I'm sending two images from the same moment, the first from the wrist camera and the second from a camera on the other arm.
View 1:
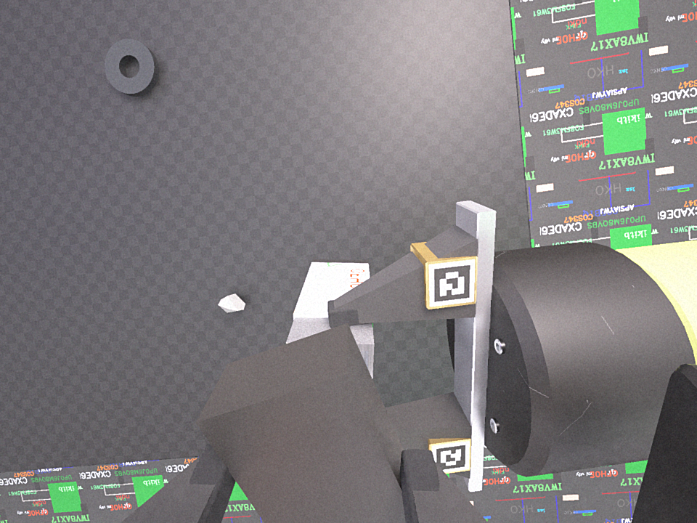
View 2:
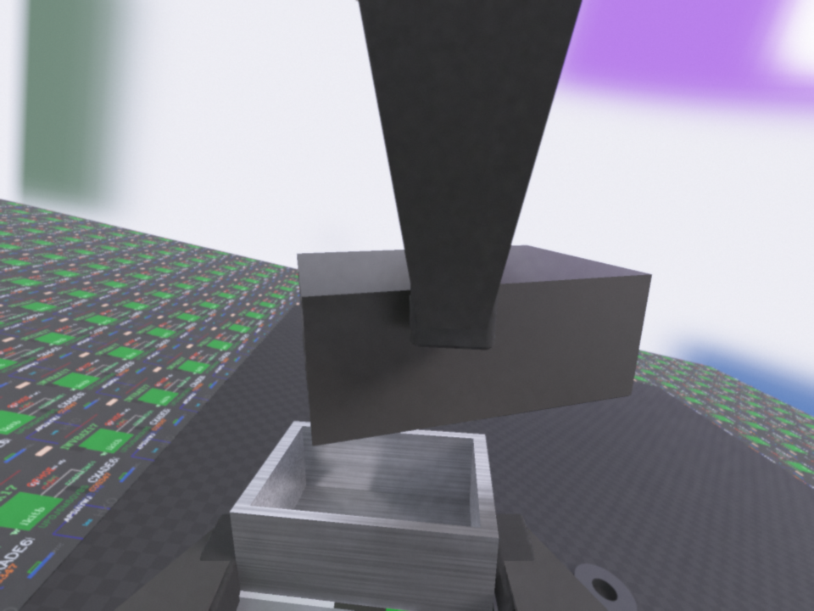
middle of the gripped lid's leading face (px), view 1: (323, 415)
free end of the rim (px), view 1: (330, 399)
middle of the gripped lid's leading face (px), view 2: (447, 370)
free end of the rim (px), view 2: (375, 467)
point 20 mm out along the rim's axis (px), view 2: (374, 376)
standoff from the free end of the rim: 21.9 mm
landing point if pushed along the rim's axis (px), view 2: (443, 472)
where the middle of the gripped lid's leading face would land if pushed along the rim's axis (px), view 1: (329, 366)
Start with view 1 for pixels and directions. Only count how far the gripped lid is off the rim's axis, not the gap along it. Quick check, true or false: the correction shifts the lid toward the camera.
False
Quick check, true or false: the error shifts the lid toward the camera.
True
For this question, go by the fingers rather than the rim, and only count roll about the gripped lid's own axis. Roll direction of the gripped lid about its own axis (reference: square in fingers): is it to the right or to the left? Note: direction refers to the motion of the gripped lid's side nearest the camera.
left
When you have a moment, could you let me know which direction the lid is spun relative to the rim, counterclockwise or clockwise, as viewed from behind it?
Counterclockwise
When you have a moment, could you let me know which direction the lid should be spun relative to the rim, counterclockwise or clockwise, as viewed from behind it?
Clockwise
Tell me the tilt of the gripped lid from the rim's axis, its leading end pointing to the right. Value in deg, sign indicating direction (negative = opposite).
-1.0
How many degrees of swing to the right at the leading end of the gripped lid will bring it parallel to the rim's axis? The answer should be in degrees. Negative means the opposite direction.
1.0
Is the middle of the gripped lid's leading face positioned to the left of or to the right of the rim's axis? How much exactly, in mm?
left, 1.5 mm
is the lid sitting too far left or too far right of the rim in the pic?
too far left
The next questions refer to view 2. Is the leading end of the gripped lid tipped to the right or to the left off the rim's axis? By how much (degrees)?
right, 0.4°
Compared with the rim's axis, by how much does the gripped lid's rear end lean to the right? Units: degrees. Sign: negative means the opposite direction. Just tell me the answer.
-0.4
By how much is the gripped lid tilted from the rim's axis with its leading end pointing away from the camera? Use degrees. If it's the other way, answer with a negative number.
0.9
